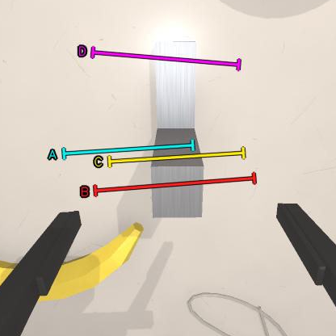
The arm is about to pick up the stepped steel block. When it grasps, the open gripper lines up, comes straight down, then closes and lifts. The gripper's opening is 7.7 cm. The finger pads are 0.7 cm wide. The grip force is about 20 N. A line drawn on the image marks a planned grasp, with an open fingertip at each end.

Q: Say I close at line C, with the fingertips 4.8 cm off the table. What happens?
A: It's held firmly, and lifts cleanly.
